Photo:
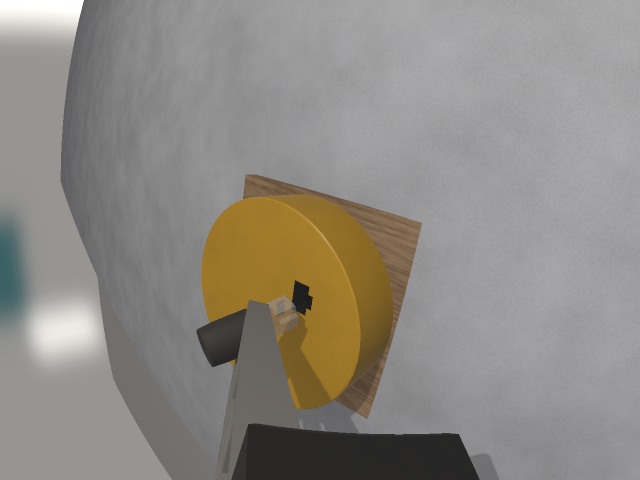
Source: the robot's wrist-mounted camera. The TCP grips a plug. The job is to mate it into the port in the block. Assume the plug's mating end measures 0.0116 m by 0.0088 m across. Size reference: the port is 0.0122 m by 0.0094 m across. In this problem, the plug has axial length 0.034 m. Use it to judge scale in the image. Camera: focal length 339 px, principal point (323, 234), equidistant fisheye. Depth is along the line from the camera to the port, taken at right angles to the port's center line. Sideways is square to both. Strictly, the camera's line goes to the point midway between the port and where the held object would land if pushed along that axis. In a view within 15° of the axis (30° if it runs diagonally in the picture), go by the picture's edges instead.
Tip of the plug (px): (290, 311)
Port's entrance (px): (300, 298)
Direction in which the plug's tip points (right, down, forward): [0.80, -0.28, 0.54]
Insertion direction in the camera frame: [0.60, -0.13, 0.79]
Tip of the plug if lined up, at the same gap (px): (289, 302)
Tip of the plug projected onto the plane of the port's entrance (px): (301, 306)
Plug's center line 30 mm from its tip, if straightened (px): (225, 338)
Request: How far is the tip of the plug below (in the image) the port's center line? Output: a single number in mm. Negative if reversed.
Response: +3.2
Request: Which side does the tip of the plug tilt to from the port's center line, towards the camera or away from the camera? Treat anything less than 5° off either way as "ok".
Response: Towards
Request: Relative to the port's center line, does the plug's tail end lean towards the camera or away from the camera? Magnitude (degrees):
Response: Away, 20.2°
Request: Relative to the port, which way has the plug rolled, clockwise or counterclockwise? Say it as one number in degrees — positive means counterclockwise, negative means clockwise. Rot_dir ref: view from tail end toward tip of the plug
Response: -10.4
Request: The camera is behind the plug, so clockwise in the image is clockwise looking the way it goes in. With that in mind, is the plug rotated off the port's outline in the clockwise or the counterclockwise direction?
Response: It's rotated off in the clockwise direction.
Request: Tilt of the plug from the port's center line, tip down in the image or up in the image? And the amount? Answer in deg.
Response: Up, 1.0°
